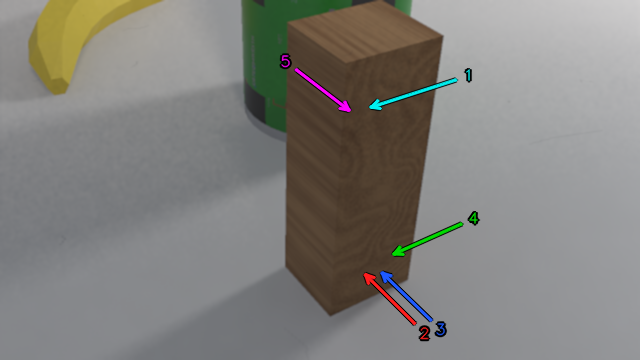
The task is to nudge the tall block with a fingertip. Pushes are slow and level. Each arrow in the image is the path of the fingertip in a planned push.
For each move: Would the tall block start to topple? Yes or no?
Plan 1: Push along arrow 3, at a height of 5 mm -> No
